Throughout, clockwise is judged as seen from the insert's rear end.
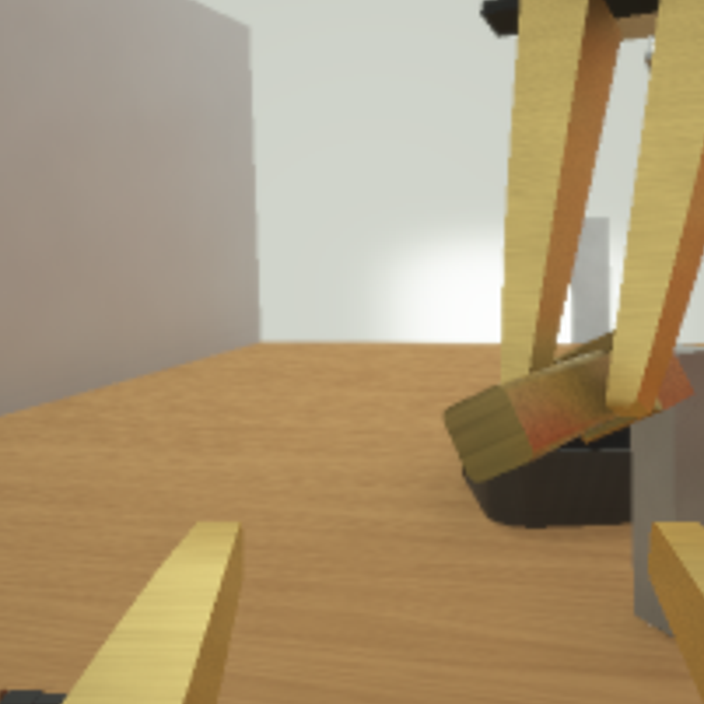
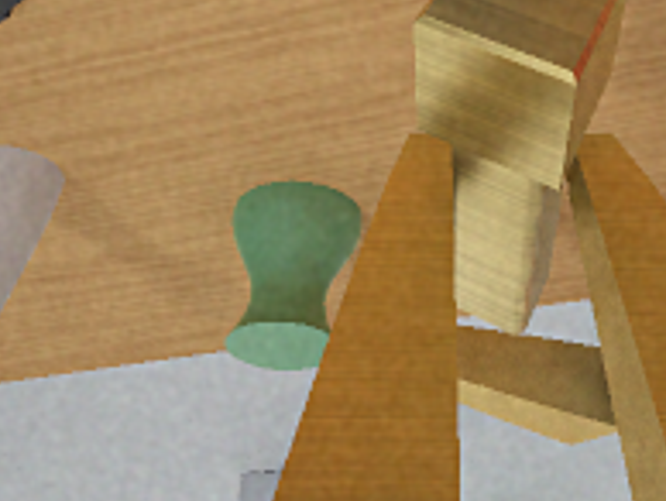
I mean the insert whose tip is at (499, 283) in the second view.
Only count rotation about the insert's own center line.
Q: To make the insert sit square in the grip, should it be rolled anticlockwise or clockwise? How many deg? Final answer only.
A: 27 degrees anticlockwise
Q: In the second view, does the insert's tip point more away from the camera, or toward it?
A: Away
